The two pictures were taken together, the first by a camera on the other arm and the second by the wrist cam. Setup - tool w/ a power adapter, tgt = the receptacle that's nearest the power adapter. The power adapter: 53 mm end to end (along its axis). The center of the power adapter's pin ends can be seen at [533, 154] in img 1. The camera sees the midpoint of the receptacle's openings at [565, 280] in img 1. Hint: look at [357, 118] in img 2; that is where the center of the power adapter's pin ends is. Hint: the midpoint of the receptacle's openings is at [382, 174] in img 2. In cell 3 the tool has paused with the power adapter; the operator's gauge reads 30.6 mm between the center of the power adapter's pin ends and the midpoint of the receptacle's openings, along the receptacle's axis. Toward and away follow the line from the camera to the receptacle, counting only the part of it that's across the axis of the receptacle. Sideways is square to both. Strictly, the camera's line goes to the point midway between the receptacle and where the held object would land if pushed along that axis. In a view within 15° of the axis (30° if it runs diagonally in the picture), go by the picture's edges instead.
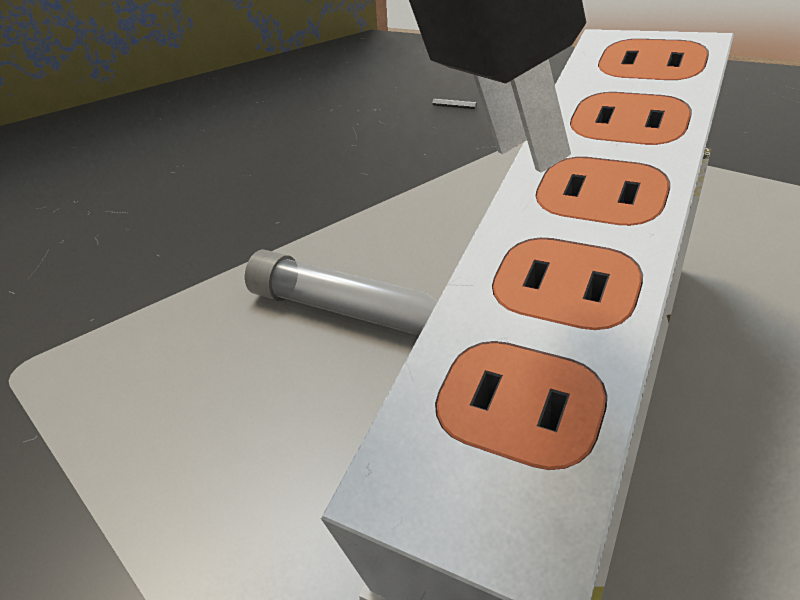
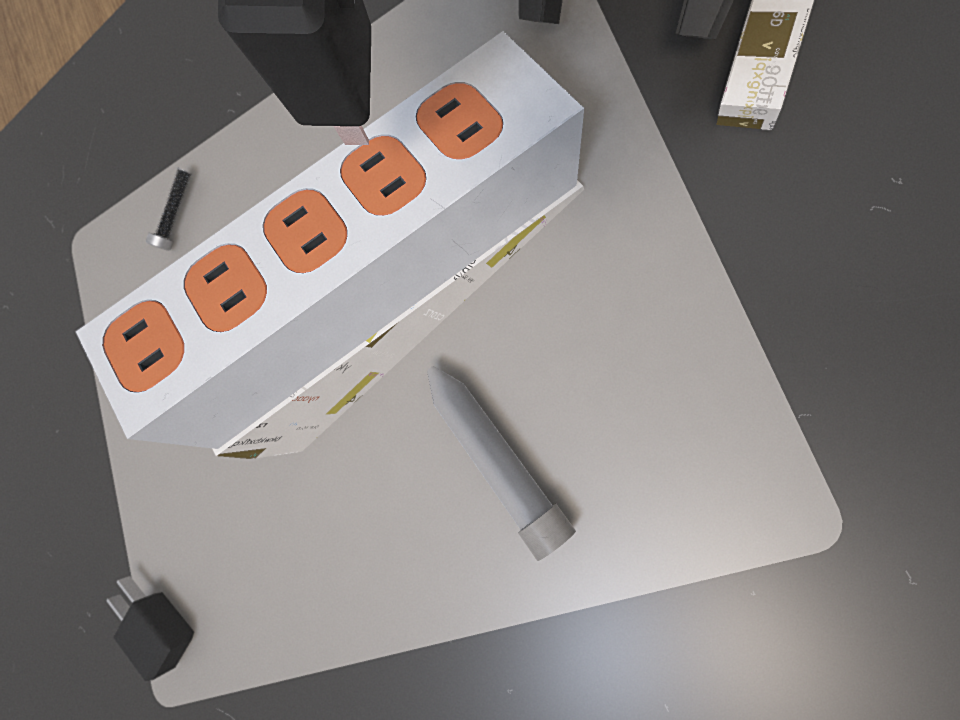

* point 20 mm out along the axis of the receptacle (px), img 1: [569, 207]
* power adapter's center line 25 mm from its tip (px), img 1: [493, 14]
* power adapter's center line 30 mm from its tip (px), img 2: [317, 42]
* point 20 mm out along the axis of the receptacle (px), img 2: [359, 130]
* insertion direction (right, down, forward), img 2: [0.12, 0.25, 0.96]
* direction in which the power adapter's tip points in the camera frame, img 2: [0.00, 0.01, 1.00]
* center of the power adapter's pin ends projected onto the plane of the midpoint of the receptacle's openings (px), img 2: [393, 188]
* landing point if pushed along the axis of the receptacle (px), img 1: [533, 273]
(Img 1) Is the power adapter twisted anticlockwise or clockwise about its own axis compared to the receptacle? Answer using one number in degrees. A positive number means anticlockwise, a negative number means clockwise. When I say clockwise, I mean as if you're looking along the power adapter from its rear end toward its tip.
-38
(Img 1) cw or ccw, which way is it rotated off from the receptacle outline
cw
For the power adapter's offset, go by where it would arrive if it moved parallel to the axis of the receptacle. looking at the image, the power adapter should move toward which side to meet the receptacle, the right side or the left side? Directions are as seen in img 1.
the right side
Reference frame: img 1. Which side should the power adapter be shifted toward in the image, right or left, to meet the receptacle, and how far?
Right, 6.7 mm
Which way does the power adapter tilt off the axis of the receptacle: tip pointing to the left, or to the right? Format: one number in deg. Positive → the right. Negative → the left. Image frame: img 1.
+14
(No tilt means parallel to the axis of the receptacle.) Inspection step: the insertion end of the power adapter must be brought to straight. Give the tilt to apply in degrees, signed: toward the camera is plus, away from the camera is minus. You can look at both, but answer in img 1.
-7°
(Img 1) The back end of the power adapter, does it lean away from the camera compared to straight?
Yes
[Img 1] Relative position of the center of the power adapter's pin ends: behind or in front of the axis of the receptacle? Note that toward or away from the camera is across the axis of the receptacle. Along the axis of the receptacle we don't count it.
behind
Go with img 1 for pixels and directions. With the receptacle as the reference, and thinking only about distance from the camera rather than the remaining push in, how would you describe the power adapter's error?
Further from the camera than the target
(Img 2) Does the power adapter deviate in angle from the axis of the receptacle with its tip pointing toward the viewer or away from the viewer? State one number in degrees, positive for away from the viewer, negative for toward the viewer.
+16
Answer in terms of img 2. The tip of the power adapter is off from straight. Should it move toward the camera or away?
toward
